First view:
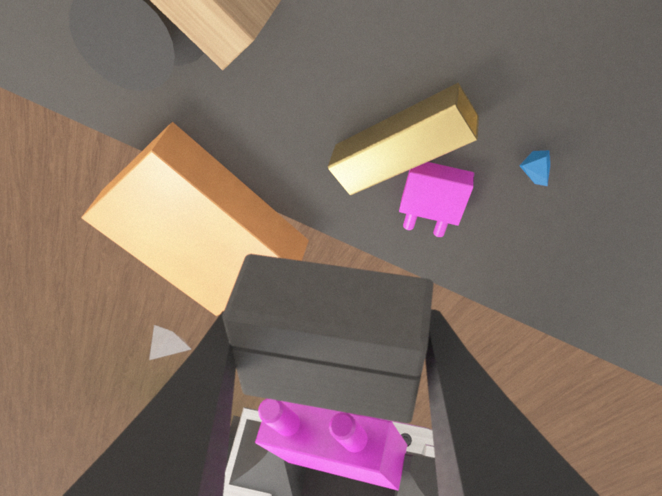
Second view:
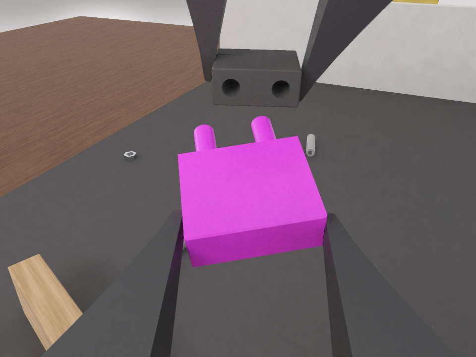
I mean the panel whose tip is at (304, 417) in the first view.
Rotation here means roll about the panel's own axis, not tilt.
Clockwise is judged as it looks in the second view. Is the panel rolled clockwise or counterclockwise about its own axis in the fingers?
Counterclockwise
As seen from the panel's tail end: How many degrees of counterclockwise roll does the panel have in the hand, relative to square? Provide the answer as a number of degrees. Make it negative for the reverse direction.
+3
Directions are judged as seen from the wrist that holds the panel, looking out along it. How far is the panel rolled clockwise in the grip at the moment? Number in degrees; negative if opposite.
-3
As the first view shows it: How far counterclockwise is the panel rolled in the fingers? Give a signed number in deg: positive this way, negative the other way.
-3
